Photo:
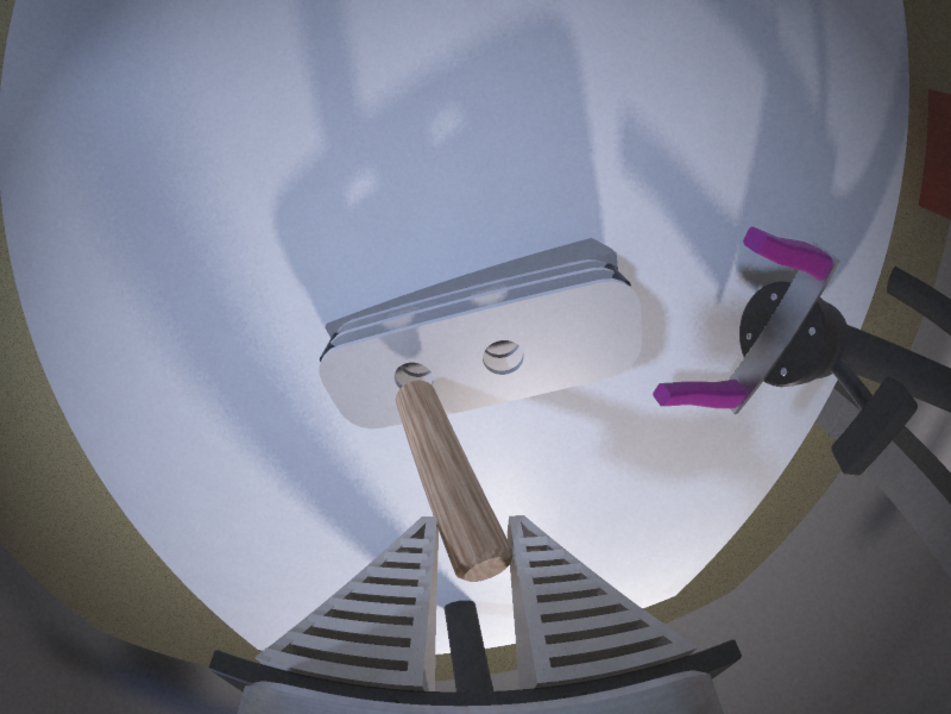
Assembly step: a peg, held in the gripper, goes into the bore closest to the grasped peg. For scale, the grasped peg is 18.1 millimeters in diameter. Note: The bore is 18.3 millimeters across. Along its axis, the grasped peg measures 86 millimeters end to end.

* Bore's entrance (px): [413, 378]
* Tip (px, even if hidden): [414, 394]
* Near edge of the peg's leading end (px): [416, 381]
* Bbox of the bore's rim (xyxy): [394, 362, 433, 394]
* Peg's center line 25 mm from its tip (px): [429, 432]
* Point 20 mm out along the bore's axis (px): [408, 407]
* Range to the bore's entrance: 17.2 cm
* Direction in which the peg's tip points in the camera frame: [-0.35, -0.50, 0.79]
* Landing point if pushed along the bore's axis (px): [417, 381]

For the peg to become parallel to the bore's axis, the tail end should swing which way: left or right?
Left

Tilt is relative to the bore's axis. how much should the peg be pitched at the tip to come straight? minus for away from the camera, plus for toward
+5.3°

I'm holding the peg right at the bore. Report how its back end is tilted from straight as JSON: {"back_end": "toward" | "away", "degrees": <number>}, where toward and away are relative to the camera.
{"back_end": "toward", "degrees": 5.3}

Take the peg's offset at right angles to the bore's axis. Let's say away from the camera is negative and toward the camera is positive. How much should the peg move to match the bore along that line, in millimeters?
+1 mm

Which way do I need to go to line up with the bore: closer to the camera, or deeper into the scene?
Closer to the camera.
